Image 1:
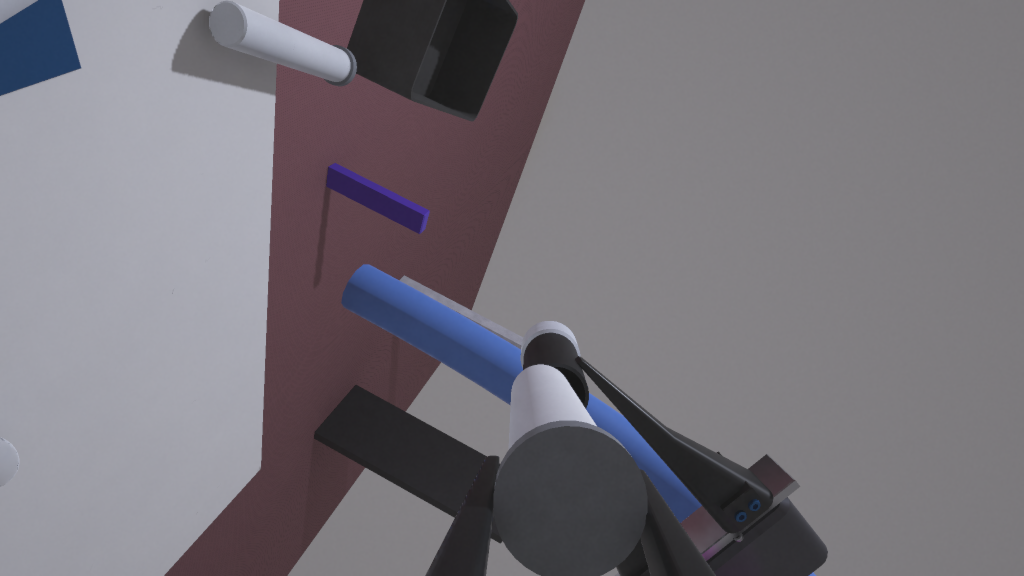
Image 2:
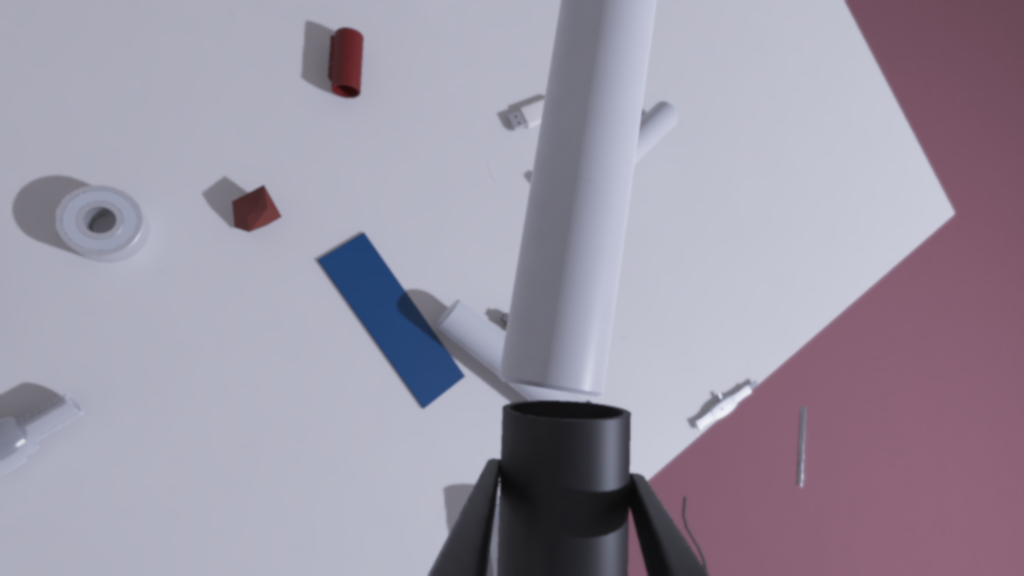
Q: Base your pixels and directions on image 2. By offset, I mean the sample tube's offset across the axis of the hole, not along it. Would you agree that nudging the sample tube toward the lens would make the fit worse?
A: No
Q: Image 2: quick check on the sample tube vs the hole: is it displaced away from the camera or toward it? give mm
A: away from the camera, 5 mm
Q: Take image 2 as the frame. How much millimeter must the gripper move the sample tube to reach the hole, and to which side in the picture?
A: 4 mm to the right
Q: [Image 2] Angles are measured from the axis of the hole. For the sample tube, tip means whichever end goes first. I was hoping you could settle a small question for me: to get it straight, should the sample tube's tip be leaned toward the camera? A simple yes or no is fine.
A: No
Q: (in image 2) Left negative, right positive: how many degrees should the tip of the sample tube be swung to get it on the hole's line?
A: 7°
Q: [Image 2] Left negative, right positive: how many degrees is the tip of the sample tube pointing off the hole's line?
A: -7°
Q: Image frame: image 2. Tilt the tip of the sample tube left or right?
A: Right
